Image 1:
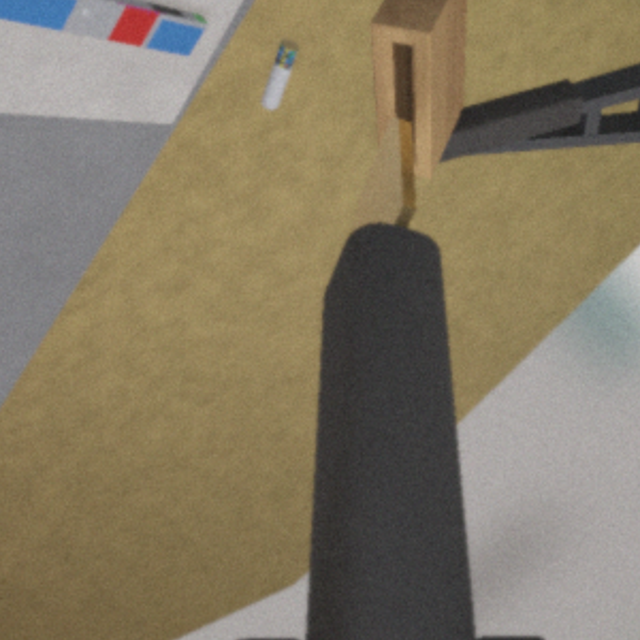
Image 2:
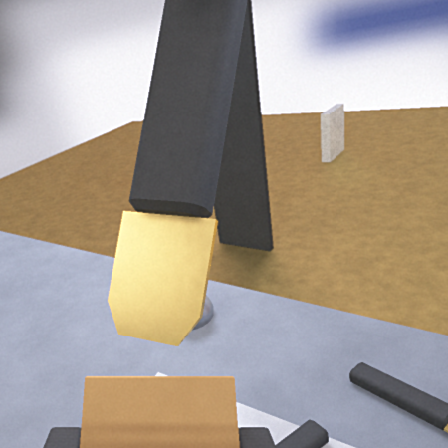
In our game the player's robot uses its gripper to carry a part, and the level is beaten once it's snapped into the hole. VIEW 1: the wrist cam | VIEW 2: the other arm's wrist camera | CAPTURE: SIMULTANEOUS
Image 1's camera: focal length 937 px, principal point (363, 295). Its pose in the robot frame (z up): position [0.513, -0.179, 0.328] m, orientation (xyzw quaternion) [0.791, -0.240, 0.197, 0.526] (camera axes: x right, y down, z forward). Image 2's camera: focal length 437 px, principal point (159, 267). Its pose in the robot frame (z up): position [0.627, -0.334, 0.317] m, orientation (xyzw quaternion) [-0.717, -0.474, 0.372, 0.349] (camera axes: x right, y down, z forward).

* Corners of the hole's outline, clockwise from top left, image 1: (390, 45), (409, 48), (412, 162), (395, 159)
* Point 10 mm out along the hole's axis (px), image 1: (383, 143)
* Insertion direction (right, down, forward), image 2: [0.00, 0.90, -0.43]
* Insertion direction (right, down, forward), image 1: [0.34, -0.75, 0.57]
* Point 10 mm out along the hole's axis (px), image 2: (159, 339)
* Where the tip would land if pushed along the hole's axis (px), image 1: (397, 118)
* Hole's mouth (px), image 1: (402, 107)
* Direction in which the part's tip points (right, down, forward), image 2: [-0.17, 0.98, -0.08]
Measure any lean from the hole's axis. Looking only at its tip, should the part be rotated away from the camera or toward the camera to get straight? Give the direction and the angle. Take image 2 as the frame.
Toward the camera, 21°
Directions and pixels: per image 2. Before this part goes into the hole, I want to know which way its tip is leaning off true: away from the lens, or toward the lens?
Away from the lens
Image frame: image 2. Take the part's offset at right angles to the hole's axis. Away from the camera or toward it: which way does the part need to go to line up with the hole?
toward
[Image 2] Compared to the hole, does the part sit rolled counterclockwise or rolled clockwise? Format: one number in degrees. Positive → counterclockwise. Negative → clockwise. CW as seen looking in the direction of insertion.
-20
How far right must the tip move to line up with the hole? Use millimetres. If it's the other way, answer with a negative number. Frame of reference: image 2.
2.9
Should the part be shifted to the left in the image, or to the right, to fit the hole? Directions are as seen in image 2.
It should be shifted to the right.
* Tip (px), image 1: (379, 154)
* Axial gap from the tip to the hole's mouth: 10.0 mm
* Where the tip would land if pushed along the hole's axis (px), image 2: (147, 381)
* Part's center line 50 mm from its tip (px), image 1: (382, 355)
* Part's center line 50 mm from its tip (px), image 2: (181, 146)
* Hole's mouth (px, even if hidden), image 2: (159, 380)
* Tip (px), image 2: (147, 340)
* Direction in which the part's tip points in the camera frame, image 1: [0.00, -0.67, 0.75]
